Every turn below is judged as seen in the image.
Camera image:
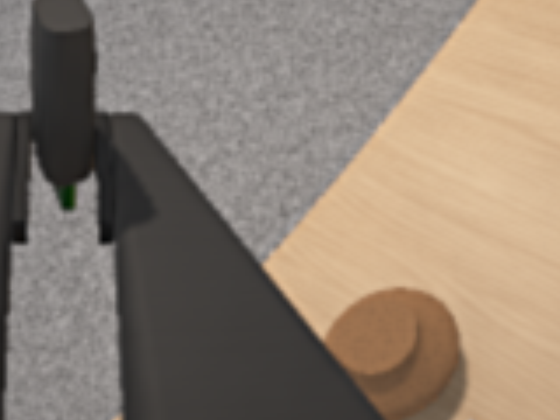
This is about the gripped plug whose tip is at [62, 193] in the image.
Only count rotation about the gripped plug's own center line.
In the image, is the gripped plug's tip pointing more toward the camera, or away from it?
Away
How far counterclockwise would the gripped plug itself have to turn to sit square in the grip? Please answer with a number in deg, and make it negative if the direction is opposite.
-16
